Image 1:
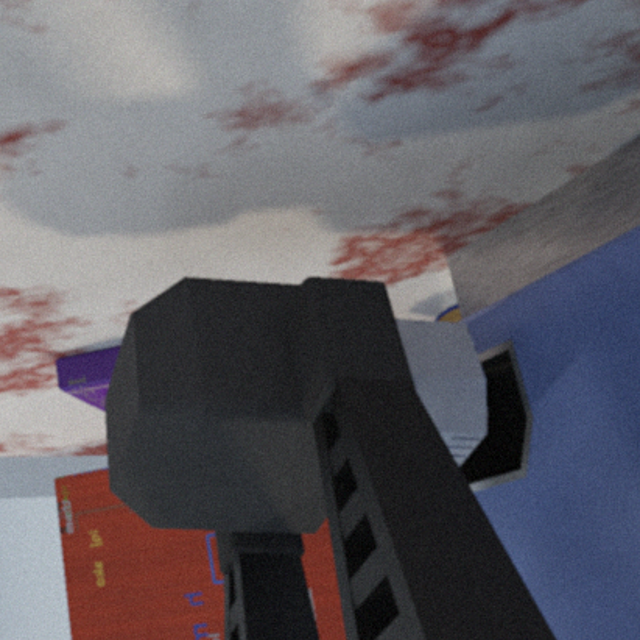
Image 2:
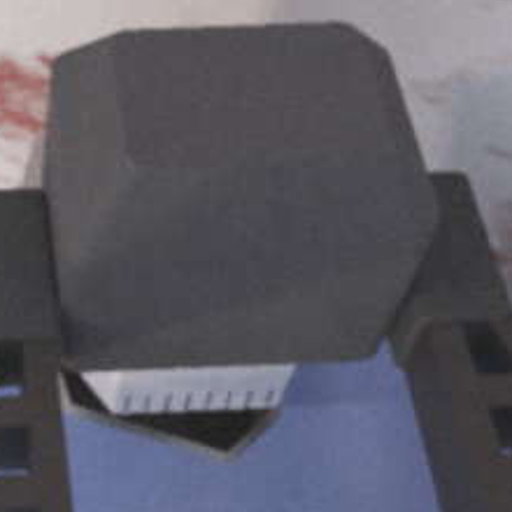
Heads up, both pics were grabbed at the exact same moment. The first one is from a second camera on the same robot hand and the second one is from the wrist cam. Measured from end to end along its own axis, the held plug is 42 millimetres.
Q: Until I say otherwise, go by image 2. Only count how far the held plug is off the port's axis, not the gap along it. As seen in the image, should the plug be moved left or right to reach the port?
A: Left

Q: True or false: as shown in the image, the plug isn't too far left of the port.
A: True

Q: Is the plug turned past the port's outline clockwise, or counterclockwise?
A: counterclockwise

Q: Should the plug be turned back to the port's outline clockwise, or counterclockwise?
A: clockwise

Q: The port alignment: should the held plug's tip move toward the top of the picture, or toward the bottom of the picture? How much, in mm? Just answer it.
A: 0 mm

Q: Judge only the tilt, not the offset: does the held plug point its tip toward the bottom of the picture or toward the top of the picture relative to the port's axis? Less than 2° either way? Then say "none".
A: down
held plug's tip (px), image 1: [444, 420]
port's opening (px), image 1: [467, 426]
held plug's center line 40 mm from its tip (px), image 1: [138, 404]
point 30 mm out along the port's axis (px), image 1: [257, 442]
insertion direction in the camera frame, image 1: [0.96, -0.01, 0.29]
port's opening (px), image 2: [162, 363]
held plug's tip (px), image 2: [184, 347]
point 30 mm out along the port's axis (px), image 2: [231, 253]
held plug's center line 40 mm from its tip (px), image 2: [243, 109]
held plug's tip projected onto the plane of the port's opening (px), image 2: [176, 359]
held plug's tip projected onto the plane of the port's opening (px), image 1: [471, 418]
